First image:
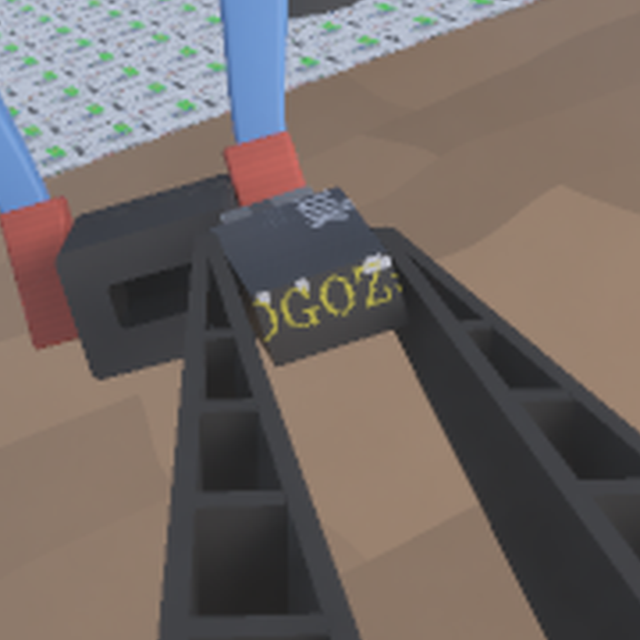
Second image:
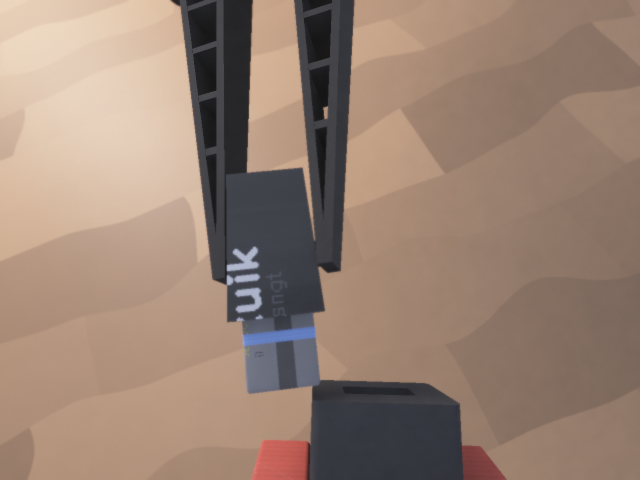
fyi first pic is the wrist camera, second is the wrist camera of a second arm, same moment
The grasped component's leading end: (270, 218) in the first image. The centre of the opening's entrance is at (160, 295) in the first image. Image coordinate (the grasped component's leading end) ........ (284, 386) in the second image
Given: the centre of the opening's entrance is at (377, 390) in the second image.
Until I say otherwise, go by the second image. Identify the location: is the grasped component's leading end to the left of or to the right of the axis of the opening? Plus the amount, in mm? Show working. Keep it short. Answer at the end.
Tip at (284, 386), opening at (377, 390)
Gap along the axis ≈ 1.7 mm
Pushed straight in, it lands at (284, 395)
Its miss has a component of 92.8 px left
Scale that way ≈ 5.0 px/mm
Offset = 92.8 / 5.0 = 18.6 mm
So: Left, 18.6 mm

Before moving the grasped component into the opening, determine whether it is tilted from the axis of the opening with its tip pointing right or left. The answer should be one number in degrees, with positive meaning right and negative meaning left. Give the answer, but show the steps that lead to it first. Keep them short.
Tip at (284, 386)
30 mm back along its center line: (271, 234)
If it were straight, that would be at (292, 233)
The difference has a component of 20.5 px left
At about 4.75 px/mm, that's 20.5 / 4.75 = 4.3 mm
Its tail end leans asin(4.3 / 30) = 8° that way, so its tip points right
So: 8

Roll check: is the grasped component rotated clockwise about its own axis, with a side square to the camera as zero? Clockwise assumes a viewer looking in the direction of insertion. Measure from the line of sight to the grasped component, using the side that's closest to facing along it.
Yes

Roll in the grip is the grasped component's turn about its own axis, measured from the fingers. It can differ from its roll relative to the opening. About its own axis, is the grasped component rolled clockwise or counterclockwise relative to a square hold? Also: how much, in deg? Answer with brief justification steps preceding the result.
Across its tip, its midline runs from (250, 390) to (318, 382)
Square in the fingers, that would run from (253, 388) to (317, 384)
So it's rolled about 16° counterclockwise
So: Counterclockwise, 16°

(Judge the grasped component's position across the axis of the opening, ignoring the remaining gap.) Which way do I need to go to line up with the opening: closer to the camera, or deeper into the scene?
Deeper into the scene.

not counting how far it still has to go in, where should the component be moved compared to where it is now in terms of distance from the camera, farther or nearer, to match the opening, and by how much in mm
farther, 8.1 mm

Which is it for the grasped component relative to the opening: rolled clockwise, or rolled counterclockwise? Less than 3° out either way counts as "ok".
ok
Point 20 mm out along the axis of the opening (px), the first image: (149, 344)
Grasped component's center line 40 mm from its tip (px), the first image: (326, 303)
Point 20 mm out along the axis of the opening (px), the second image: (377, 294)
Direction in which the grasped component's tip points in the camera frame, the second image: [0.11, 0.97, -0.21]
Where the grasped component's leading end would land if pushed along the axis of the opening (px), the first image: (269, 215)
